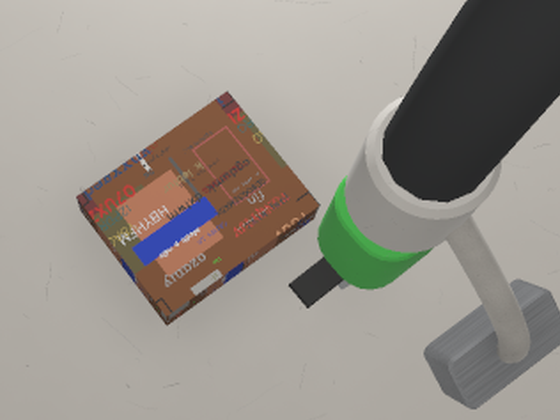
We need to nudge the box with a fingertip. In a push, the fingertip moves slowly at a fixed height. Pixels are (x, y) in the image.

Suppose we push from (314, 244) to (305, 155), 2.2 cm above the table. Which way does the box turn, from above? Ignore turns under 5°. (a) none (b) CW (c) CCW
c
